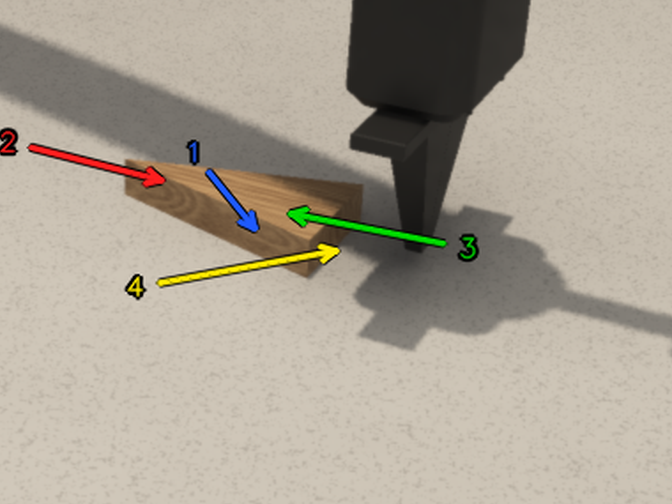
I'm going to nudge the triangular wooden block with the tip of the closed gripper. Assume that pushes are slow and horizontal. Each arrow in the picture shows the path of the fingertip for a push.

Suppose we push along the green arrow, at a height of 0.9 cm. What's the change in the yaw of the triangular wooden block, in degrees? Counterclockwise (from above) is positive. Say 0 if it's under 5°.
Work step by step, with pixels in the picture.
The push goes from (443, 243) to (291, 213).
In the picture, it goes mostly left.
The center of mass is at (262, 211). Projected to the push's height, it's at (263, 207).
The push's line passes through the center of mass.
Pushing left, through the center of mass, slides it with almost no turn.
Answer: 0
